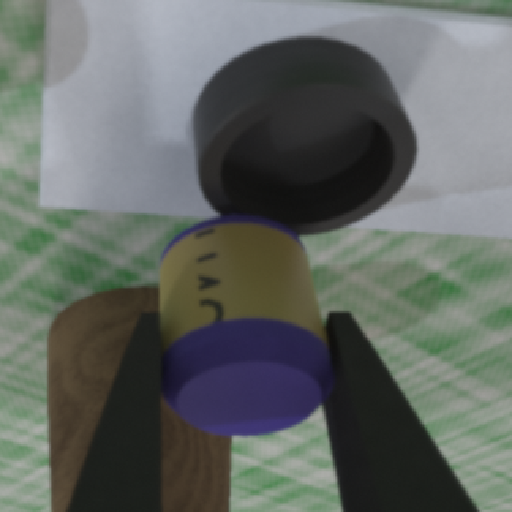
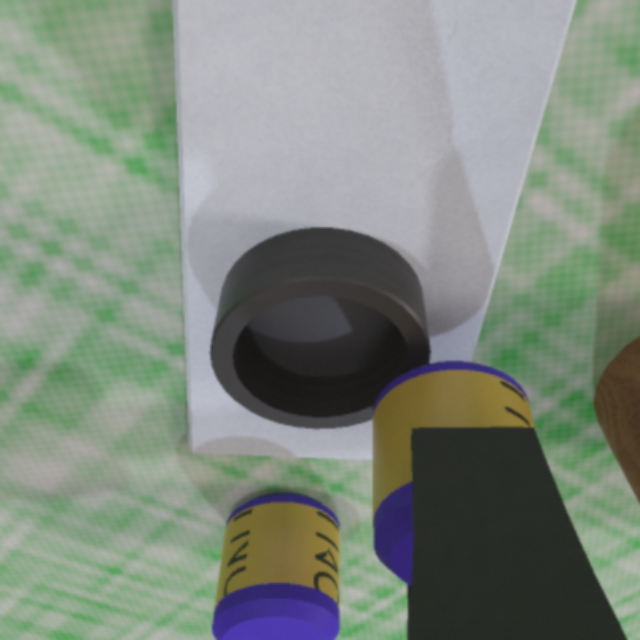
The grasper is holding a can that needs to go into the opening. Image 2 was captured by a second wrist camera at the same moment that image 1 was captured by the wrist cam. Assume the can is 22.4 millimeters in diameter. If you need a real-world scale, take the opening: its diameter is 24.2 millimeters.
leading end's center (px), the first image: [231, 254]
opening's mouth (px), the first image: [306, 169]
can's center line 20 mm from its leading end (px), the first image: [246, 379]
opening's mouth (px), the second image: [321, 361]
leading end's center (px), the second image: [449, 402]
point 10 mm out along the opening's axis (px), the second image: [319, 421]
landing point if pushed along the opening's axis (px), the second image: [449, 400]
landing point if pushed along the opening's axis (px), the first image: [231, 251]
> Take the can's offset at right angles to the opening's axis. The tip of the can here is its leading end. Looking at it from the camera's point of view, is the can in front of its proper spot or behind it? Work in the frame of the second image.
behind
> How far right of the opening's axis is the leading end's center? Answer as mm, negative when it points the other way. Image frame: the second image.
18
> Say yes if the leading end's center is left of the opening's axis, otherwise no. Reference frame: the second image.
no
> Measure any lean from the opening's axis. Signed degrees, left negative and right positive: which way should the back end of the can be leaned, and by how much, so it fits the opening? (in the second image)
+2.2°
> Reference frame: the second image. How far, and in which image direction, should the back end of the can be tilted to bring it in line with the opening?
2.2° to the right
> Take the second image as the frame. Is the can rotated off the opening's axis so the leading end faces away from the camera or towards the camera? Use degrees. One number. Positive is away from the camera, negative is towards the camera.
-1.0
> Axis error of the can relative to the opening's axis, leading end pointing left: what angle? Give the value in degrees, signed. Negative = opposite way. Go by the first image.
-0.6
